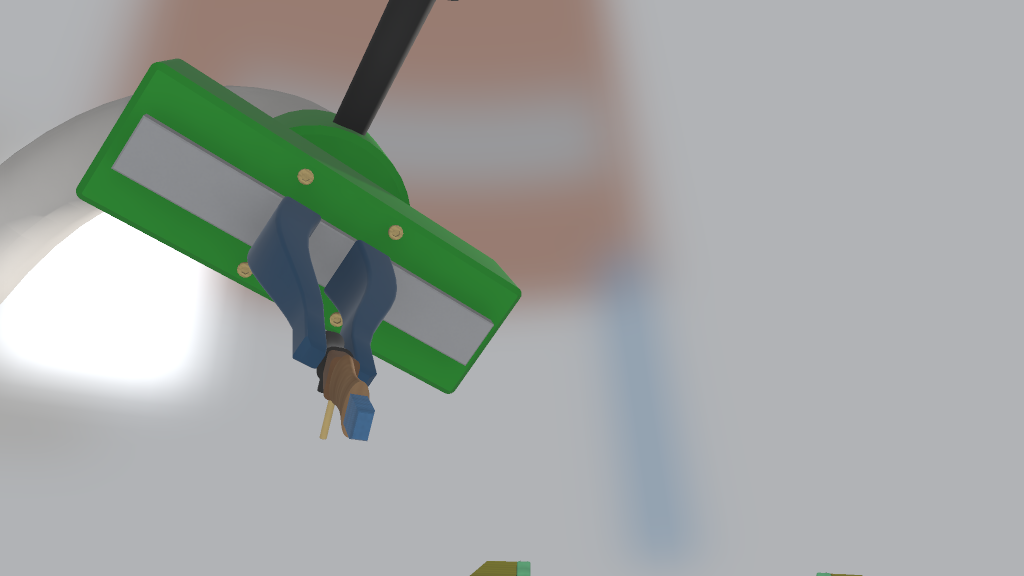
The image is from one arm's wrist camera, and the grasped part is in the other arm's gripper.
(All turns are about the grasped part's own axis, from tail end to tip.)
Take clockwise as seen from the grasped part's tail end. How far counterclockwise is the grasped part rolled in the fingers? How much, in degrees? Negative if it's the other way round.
-18

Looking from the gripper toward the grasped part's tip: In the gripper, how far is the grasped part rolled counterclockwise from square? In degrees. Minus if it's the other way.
-18

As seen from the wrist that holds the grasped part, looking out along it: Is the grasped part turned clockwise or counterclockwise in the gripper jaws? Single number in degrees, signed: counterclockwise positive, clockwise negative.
-18
